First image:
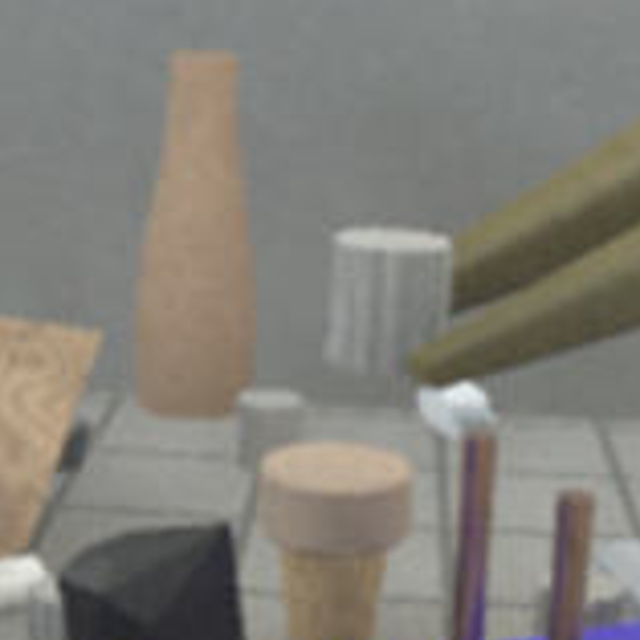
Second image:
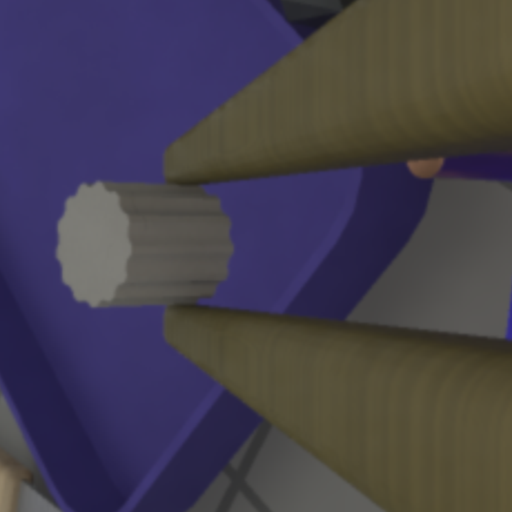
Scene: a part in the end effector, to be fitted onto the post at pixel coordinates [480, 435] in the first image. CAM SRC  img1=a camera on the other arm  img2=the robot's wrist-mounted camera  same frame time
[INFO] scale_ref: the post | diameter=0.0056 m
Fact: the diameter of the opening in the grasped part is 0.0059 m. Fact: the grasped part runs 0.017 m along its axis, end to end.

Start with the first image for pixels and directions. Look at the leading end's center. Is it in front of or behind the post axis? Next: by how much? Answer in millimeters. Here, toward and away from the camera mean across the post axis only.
23.7 mm in front
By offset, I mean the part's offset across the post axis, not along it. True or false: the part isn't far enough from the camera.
True
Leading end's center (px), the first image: (386, 360)
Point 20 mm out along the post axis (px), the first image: (488, 311)
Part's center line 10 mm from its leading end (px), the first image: (390, 291)
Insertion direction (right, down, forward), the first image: [-0.06, 0.98, 0.19]
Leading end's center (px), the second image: (191, 244)
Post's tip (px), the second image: (425, 156)
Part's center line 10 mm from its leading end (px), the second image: (136, 244)
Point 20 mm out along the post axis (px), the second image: (316, 149)
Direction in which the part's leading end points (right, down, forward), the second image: [0.86, 0.00, 0.51]
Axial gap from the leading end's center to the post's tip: 17.3 mm
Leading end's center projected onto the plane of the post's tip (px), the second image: (280, 244)
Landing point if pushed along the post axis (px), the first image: (380, 476)
